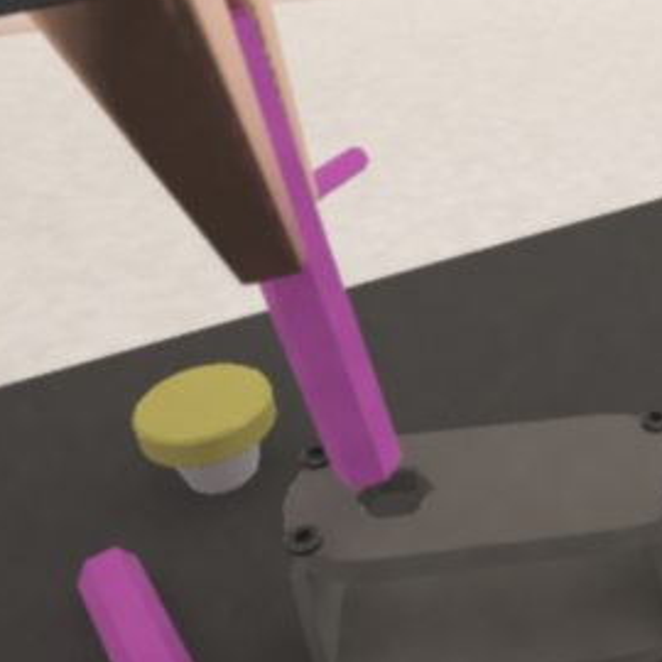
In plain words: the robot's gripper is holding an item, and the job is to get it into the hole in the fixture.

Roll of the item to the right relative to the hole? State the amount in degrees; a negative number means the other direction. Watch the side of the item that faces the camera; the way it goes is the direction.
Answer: 5
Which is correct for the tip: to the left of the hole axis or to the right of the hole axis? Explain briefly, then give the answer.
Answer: Tip at [369, 466], hole at [393, 490]
Gap along the axis ≈ 8.2 mm
Pushed straight in, it lands at [374, 497]
Its miss has a component of 19.9 px to the left
Scale that way ≈ 5.19 px/mm
Offset = 19.9 / 5.19 = 3.8 mm
Final answer: Left
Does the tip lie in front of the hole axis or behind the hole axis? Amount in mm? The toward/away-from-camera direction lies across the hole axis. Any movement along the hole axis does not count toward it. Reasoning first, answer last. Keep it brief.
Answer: Tip at [369, 466], hole at [393, 490]
Gap along the axis ≈ 8.2 mm
Pushed straight in, it lands at [374, 497]
Its miss has a component of 2.2 px toward the viewer
Scale that way ≈ 3.45 px/mm
Offset = 2.2 / 3.45 = 0.6 mm
Final answer: In front, 0.6 mm
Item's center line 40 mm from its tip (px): [305, 295]
